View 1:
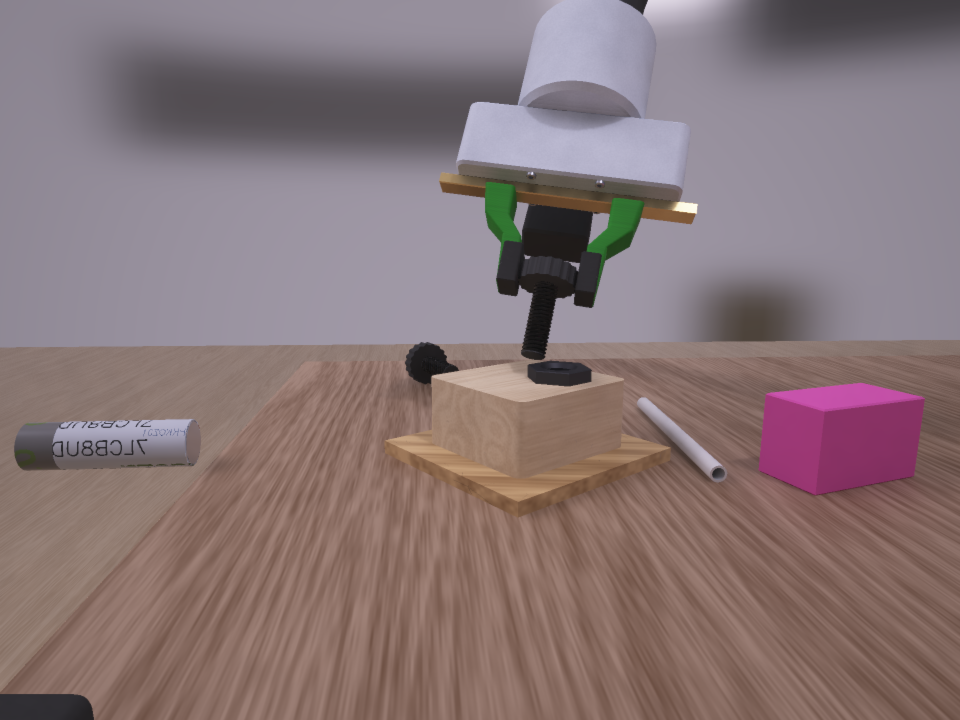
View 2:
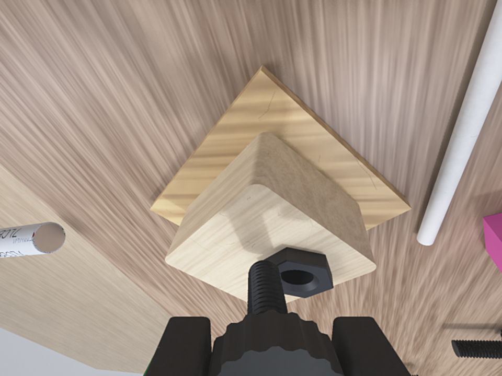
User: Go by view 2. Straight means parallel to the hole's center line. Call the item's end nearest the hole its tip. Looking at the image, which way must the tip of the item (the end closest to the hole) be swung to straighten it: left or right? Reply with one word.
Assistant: right
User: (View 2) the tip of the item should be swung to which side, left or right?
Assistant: right
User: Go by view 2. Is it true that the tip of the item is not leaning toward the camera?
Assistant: Yes
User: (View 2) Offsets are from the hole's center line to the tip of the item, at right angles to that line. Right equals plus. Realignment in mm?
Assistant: 13 mm
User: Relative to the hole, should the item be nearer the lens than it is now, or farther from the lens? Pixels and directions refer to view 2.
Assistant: Farther
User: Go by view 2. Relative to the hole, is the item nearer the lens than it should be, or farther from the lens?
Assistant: Nearer
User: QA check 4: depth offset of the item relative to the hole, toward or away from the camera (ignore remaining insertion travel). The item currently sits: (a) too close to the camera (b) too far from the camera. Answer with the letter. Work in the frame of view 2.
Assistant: a
